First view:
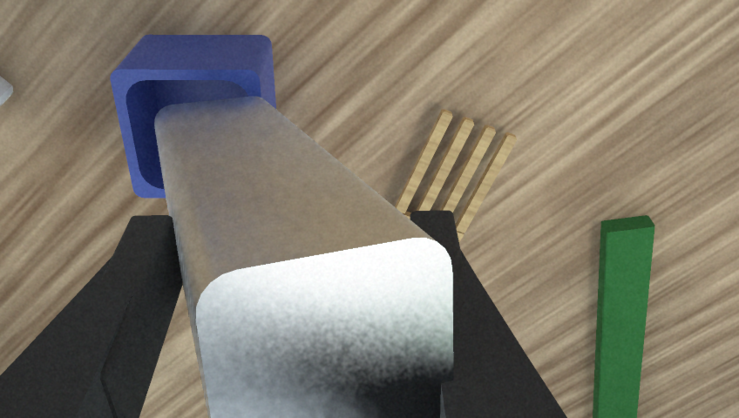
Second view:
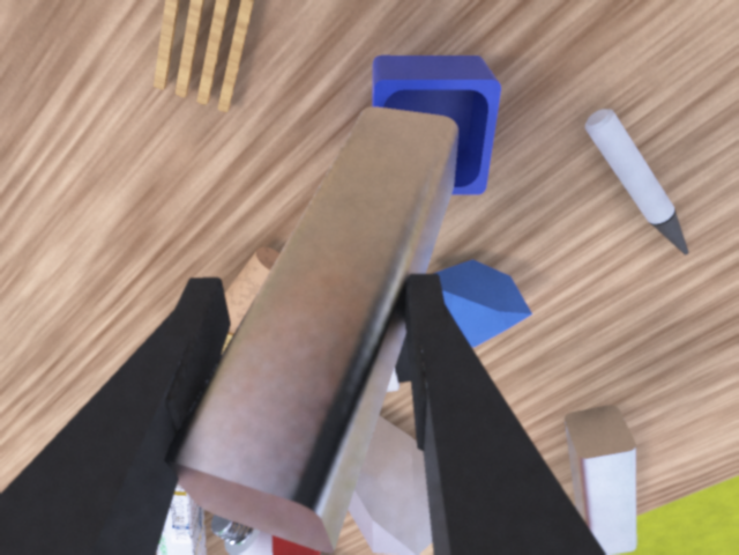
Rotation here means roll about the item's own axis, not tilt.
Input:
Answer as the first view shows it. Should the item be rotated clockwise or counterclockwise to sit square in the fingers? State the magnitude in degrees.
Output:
Clockwise, 2°
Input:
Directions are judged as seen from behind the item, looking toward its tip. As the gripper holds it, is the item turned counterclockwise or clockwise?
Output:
Counterclockwise
